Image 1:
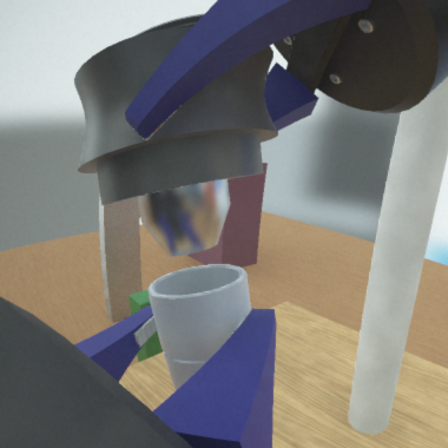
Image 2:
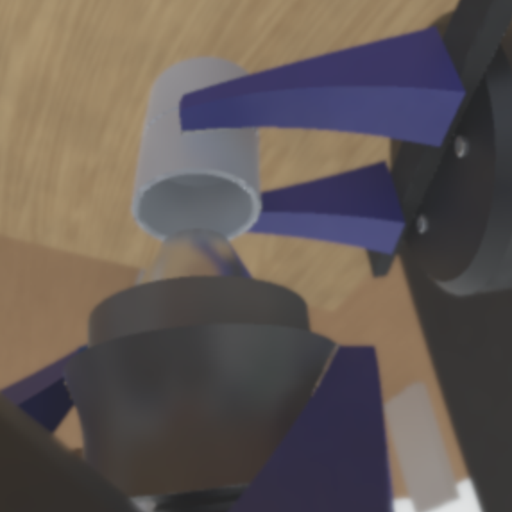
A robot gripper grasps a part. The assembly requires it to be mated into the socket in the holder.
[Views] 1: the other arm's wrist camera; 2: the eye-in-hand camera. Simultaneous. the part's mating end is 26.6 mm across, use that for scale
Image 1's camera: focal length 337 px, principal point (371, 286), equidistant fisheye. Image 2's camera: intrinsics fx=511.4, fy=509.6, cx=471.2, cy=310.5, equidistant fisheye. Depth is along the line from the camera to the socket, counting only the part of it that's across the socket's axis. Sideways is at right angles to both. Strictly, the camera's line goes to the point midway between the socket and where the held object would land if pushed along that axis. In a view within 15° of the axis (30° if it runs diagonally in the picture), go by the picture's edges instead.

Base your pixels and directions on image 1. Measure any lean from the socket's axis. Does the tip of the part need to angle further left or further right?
Further left

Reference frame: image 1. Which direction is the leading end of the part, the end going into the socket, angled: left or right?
right

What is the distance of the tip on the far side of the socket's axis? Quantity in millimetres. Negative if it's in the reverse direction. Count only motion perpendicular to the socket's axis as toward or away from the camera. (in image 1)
0.0
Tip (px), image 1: (192, 248)
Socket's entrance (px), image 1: (196, 278)
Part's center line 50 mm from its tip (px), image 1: (173, 78)
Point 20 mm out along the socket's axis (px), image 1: (188, 210)
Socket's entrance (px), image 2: (196, 212)
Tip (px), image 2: (195, 246)
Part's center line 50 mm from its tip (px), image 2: (217, 479)
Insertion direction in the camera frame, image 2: [-0.23, -0.91, 0.34]
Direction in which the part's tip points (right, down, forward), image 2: [-0.23, -0.93, 0.27]
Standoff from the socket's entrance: 9.1 mm
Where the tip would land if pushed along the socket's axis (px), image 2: (196, 212)
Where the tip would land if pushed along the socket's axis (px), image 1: (196, 278)
